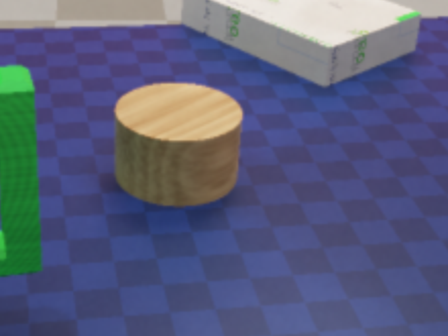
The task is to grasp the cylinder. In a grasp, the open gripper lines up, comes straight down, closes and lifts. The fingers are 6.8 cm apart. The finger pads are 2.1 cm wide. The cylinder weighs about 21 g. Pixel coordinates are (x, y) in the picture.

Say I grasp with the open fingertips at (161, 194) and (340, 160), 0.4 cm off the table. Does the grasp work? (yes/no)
no
